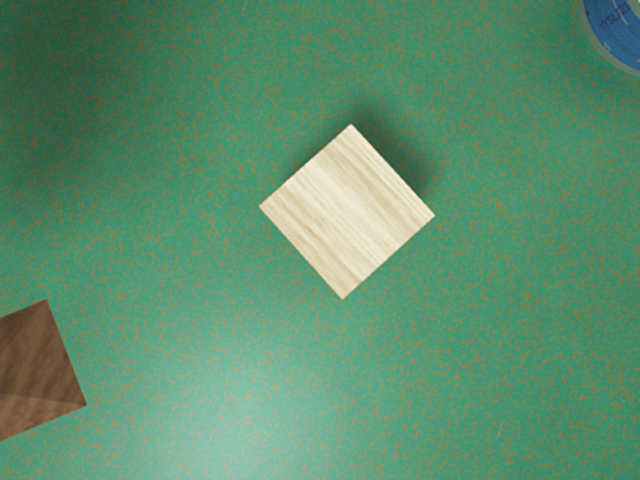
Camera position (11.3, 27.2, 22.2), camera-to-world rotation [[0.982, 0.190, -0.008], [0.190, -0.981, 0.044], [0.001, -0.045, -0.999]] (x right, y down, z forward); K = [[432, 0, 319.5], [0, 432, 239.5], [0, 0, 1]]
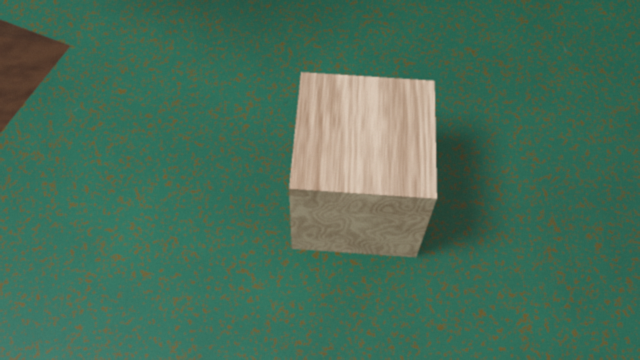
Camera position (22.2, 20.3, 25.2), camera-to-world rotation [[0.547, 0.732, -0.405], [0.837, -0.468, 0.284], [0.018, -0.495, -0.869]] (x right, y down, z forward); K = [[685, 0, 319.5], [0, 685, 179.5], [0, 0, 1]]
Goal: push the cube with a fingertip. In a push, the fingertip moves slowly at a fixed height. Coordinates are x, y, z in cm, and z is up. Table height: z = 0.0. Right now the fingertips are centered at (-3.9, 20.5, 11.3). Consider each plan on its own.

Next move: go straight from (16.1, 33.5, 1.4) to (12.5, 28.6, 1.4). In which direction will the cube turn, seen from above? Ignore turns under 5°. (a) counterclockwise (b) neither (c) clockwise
c

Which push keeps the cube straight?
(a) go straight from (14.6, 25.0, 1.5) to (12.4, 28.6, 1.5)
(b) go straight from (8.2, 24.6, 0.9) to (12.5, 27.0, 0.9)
(a)
